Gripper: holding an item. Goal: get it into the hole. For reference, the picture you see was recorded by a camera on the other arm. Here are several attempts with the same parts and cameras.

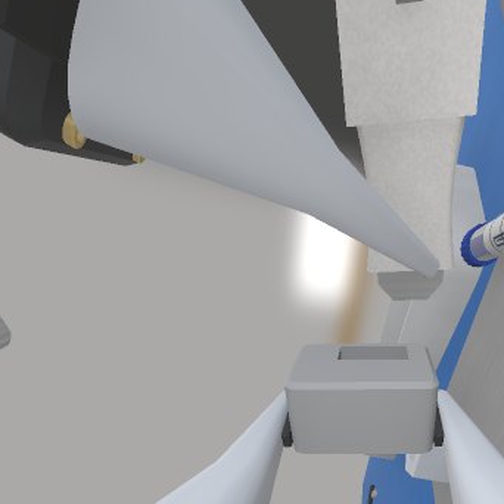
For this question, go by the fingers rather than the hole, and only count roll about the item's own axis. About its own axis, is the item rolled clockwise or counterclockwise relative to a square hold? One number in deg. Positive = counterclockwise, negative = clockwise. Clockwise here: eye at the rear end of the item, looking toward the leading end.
-19

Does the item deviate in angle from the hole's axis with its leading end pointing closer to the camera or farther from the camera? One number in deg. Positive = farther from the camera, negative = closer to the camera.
6
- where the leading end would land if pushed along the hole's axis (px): [408, 340]

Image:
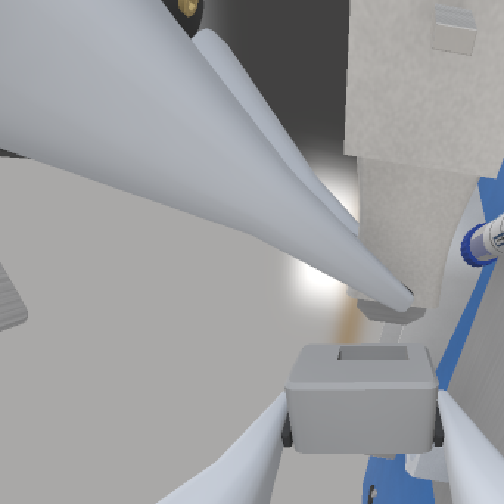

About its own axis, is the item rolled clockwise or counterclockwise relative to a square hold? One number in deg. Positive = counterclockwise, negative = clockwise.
0

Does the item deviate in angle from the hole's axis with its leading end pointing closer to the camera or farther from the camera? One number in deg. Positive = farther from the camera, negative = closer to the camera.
25
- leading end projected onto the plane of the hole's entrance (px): [387, 351]

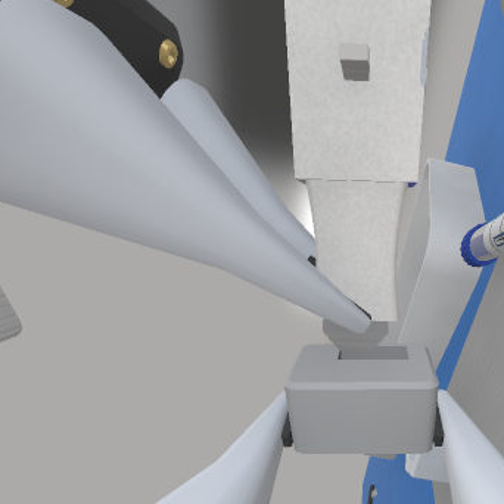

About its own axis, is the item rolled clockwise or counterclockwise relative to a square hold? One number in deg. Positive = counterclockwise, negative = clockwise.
0

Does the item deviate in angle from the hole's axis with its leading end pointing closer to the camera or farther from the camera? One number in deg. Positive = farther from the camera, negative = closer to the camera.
-4
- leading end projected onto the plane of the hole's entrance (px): [356, 352]

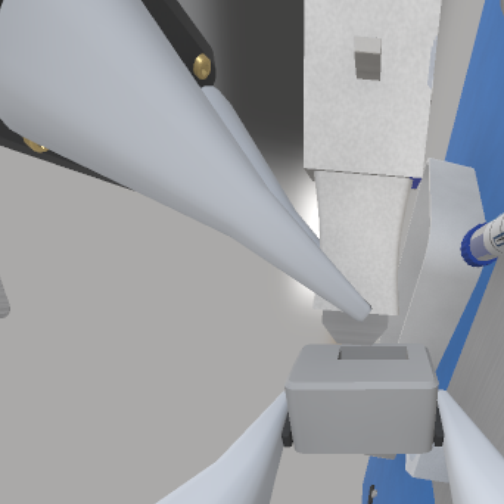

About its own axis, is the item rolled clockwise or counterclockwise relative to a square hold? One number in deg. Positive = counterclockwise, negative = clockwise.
0

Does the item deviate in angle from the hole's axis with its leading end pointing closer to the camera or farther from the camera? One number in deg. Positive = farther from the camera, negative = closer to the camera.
-10
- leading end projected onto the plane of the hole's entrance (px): [354, 352]
